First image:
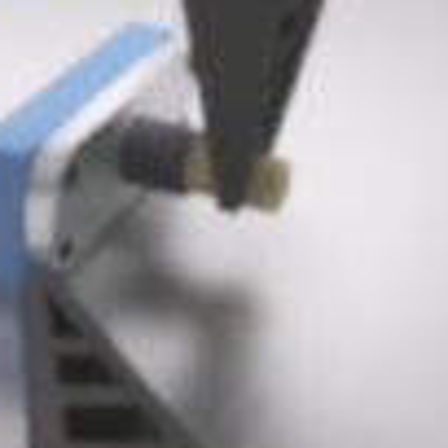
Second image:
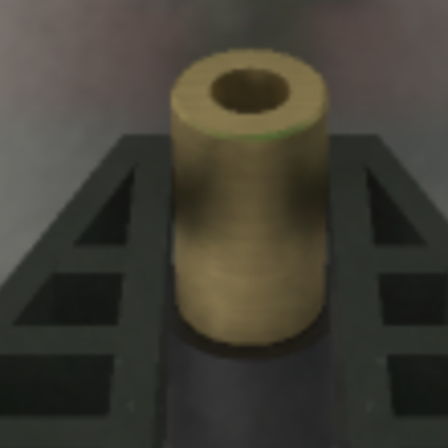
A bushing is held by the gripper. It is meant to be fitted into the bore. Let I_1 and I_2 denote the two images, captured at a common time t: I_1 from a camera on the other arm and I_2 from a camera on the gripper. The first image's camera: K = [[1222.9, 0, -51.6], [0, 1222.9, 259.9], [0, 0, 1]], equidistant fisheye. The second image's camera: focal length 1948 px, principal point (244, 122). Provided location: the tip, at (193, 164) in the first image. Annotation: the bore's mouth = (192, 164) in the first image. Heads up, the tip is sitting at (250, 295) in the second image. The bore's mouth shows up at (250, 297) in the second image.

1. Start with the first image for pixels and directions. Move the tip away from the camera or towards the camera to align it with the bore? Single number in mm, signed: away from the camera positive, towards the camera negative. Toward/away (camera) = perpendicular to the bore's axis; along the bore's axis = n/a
0.0
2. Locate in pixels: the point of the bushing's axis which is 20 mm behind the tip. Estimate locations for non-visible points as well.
(280, 187)
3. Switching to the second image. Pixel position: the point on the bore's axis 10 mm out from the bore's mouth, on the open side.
(250, 203)
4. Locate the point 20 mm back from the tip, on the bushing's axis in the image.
(250, 99)
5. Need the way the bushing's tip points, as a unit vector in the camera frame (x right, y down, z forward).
[0.00, 0.82, 0.58]
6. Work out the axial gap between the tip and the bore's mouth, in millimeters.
0.2 mm
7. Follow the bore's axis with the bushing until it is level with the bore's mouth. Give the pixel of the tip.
(250, 297)
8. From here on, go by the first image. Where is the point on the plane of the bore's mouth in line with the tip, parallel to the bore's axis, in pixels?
(192, 164)
